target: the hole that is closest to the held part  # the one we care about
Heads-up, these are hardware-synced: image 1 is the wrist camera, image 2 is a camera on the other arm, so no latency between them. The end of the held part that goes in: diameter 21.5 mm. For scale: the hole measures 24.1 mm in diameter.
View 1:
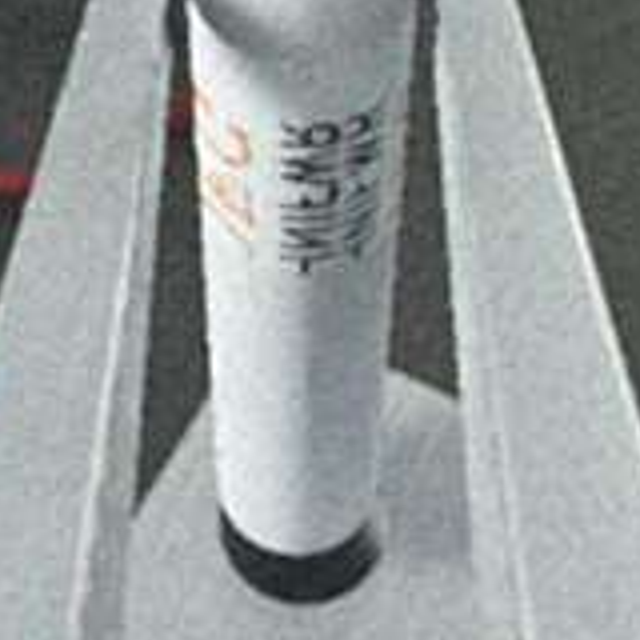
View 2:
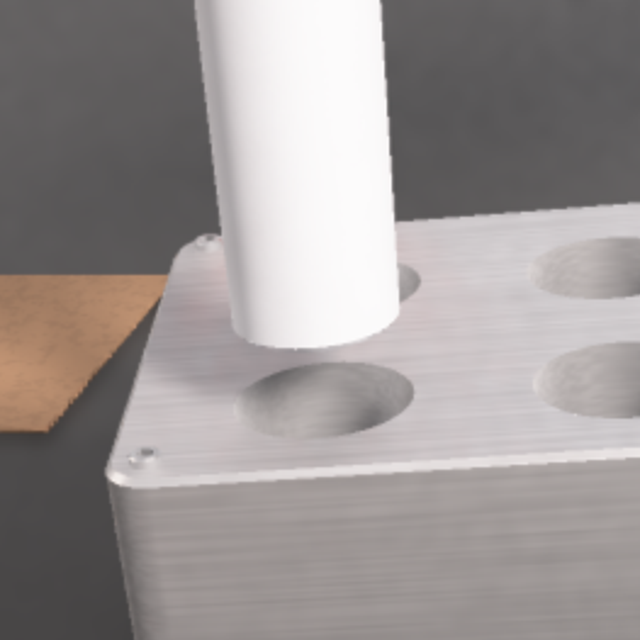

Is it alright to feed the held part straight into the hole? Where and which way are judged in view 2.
Yes. It's lined up and straight, so slide it straight in.
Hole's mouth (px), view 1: (303, 517)
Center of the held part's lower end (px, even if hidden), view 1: (297, 476)
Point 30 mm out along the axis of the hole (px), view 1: (303, 402)
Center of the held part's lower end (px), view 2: (316, 322)
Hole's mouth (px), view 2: (323, 399)
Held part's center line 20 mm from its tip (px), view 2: (302, 163)
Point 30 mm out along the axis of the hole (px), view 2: (301, 168)
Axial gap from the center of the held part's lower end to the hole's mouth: 10.7 mm
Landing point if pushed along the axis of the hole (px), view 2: (323, 401)
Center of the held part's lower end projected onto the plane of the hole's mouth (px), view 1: (297, 515)
